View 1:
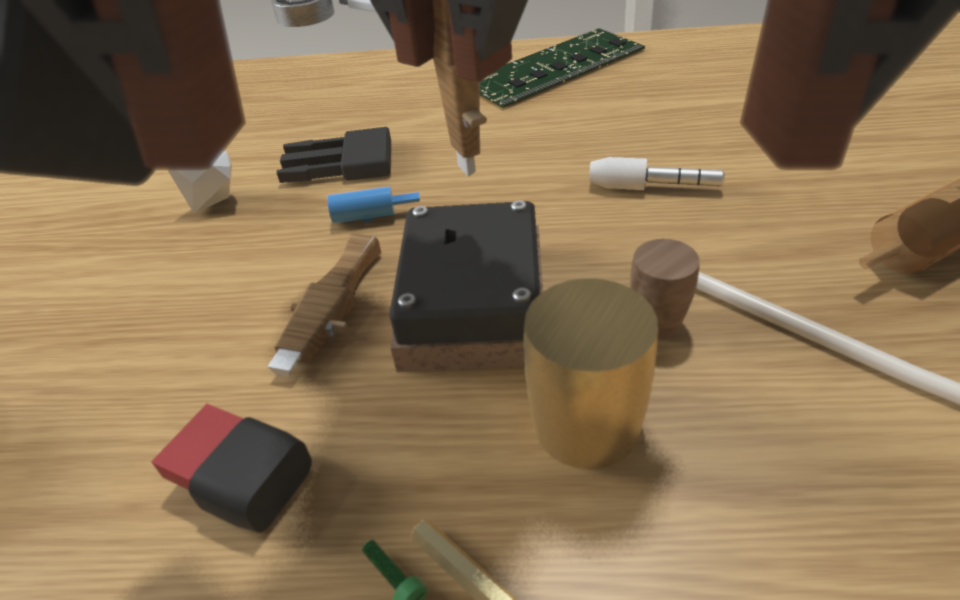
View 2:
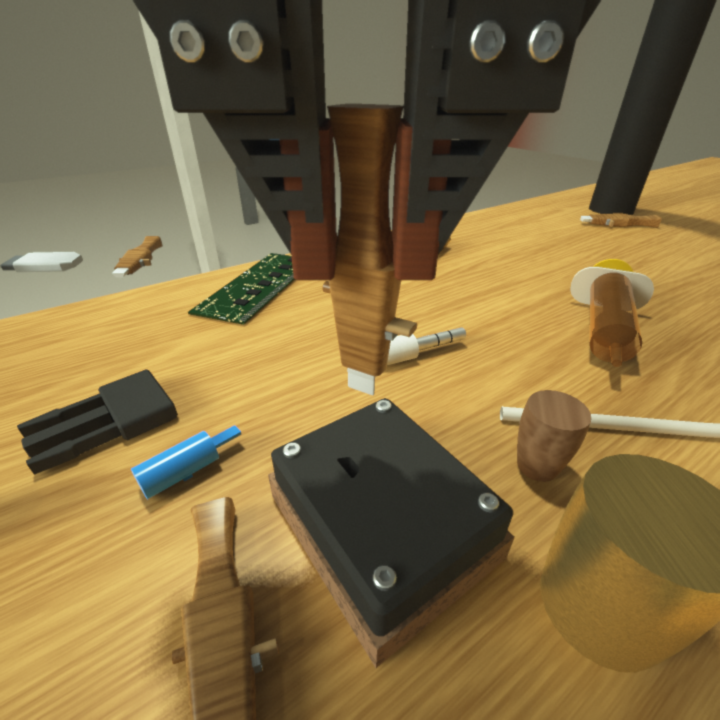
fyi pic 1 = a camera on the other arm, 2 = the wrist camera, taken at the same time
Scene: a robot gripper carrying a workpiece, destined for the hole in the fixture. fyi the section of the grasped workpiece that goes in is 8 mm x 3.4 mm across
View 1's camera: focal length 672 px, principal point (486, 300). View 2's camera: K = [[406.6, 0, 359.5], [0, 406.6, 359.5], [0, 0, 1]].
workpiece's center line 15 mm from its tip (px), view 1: (462, 125)
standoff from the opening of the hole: 22 mm
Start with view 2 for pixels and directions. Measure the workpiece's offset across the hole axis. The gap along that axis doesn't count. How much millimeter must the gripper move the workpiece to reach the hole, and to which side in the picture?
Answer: 4 mm to the left
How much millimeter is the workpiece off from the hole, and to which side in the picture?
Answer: 4 mm to the right
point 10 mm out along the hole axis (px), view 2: (349, 441)
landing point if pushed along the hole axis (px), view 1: (474, 227)
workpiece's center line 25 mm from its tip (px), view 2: (364, 305)
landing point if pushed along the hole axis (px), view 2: (363, 444)
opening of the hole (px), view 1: (450, 236)
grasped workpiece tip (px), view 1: (467, 169)
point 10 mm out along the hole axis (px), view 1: (446, 211)
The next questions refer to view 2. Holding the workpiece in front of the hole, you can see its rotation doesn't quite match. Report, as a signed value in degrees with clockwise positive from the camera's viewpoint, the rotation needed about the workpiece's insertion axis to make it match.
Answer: +26 degrees
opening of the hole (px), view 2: (349, 465)
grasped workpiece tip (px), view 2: (363, 387)
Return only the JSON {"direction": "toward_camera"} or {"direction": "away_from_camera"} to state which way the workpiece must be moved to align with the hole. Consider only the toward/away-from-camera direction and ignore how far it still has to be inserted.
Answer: {"direction": "toward_camera"}
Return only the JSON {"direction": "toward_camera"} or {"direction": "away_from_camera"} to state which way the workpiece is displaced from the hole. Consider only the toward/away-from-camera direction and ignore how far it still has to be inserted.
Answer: {"direction": "away_from_camera"}
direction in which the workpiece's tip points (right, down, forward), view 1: [0.08, 0.73, 0.68]
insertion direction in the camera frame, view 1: [0.08, 0.73, 0.68]
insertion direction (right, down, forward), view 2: [0.00, 0.81, 0.58]
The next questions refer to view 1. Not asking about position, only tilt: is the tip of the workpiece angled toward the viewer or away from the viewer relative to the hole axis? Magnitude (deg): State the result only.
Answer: 0°
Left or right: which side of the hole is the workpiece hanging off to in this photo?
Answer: right
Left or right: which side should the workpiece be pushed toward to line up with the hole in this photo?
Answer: left
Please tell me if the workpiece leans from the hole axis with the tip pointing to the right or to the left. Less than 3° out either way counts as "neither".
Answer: neither
